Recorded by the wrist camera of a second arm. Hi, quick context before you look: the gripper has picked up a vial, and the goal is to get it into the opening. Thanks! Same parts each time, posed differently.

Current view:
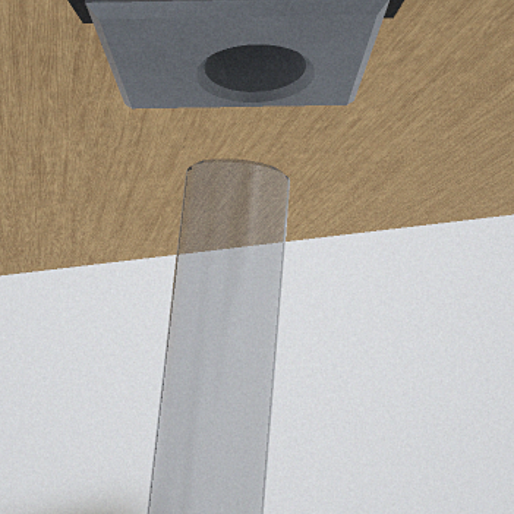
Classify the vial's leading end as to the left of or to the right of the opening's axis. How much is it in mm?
4.0 mm left

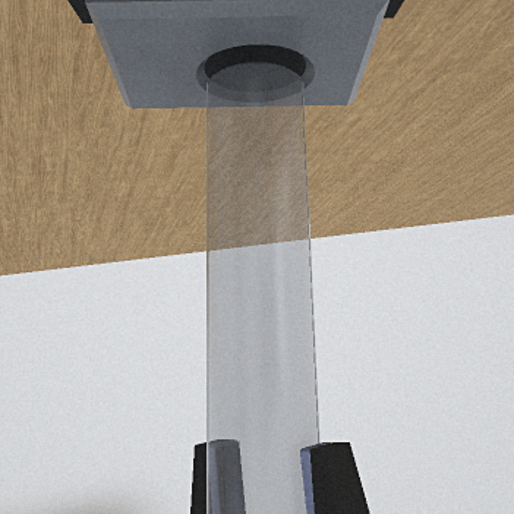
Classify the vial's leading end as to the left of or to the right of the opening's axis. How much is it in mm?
0.2 mm left

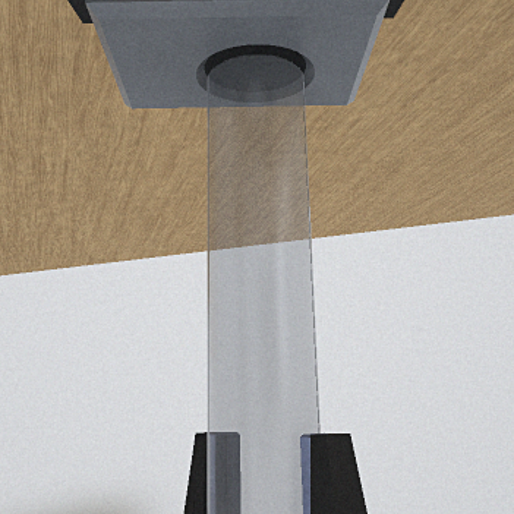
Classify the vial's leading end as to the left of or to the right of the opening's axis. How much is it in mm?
0.0 mm

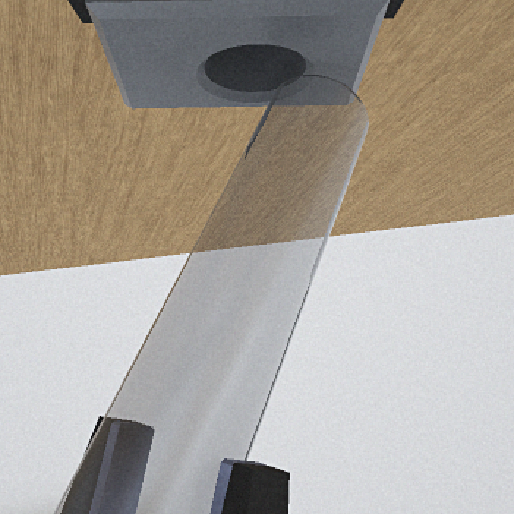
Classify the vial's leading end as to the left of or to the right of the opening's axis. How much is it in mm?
13.8 mm right
